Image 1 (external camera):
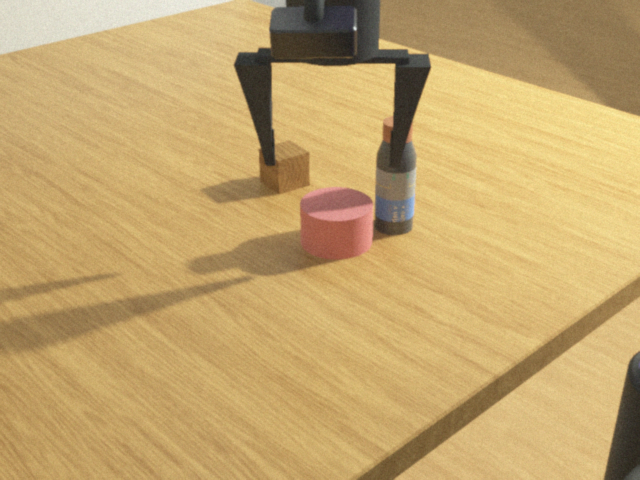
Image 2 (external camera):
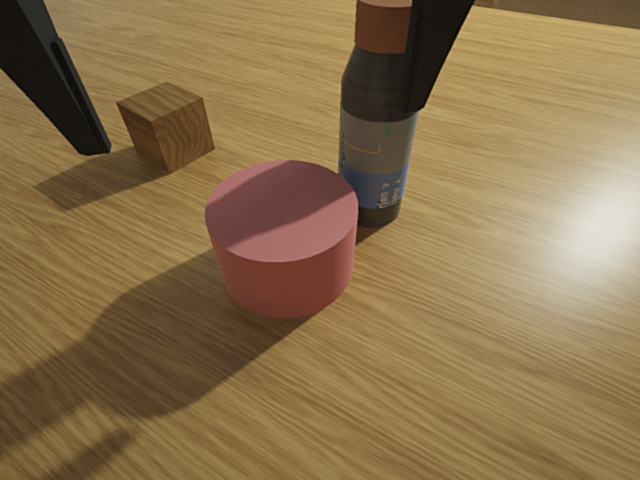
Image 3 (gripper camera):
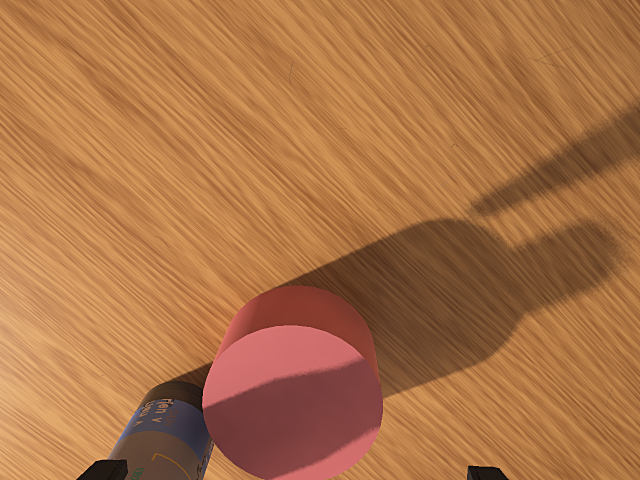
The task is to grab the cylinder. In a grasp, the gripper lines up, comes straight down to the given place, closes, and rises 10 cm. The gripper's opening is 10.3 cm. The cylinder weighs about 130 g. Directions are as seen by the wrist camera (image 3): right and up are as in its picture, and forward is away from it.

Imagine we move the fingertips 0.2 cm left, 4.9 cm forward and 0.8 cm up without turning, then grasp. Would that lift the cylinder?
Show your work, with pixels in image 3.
Open fingertips: [166, 394] and [429, 398]
Their height above the table: 3.3 cm
Way in: clear.
The fingers overlap it by 0.8 cm from their tips.
Width at the pads: 6.7 cm
Once gripped, the pads press on it head-on.
Weight: about 130 g
Center of mass: [295, 380], 0.1 cm horizontally from the middle of where it's gripped
The pads can hold that.
Answer: Yes

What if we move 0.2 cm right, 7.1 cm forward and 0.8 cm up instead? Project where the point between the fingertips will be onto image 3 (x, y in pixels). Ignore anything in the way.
[309, 383]

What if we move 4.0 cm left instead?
[165, 468]

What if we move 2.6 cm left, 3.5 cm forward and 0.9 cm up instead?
[229, 405]

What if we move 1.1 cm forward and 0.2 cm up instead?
[297, 447]

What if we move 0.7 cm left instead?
[272, 468]
